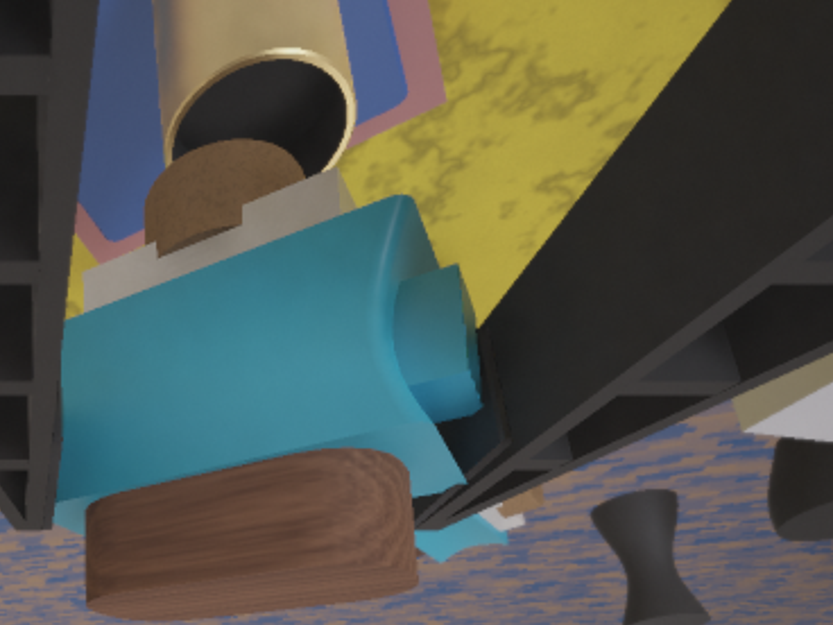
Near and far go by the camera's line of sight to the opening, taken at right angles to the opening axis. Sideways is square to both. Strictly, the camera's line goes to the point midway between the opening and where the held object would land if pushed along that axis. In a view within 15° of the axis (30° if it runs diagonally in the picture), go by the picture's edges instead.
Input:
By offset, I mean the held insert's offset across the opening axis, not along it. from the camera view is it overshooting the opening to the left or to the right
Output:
to the left

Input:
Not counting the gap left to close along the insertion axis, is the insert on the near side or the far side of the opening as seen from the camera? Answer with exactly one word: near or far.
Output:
near

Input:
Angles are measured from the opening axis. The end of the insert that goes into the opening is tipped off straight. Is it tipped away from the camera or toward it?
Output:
toward

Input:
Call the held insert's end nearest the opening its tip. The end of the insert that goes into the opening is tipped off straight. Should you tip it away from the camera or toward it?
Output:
away

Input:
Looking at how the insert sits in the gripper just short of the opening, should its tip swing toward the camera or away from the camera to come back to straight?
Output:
Its tip should swing 9° away from the camera.

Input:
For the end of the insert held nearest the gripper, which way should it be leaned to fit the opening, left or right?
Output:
right

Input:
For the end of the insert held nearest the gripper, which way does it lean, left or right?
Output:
left
